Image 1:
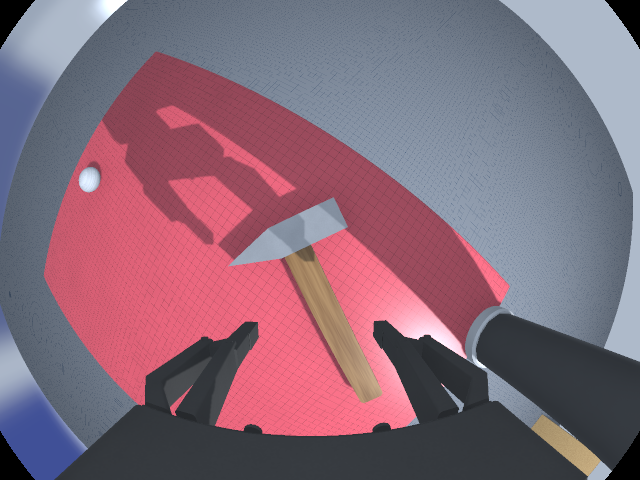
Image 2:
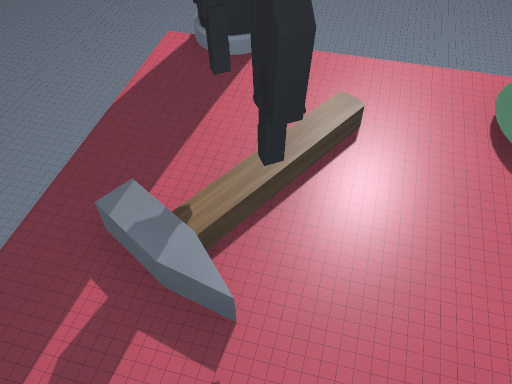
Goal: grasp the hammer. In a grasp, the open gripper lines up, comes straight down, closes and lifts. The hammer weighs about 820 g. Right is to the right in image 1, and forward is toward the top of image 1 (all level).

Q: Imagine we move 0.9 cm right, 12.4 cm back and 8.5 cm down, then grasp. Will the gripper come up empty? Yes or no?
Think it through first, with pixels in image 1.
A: Open fingertips: (290, 395) and (357, 393)
Their height above the table: 1.0 cm
Way in: a finger hits the hammer at (359, 400).
Answer: Yes

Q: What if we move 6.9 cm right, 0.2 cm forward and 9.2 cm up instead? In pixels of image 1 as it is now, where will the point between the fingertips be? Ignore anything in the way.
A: (487, 387)

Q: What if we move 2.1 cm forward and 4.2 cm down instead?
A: (315, 289)
